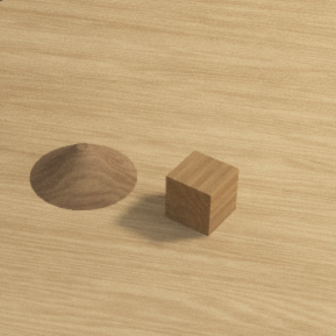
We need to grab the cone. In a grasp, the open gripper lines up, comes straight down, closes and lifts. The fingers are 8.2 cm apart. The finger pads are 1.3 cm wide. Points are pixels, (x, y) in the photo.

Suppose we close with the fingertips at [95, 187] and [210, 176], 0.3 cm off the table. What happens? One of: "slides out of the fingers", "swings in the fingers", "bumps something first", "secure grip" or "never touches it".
bumps something first
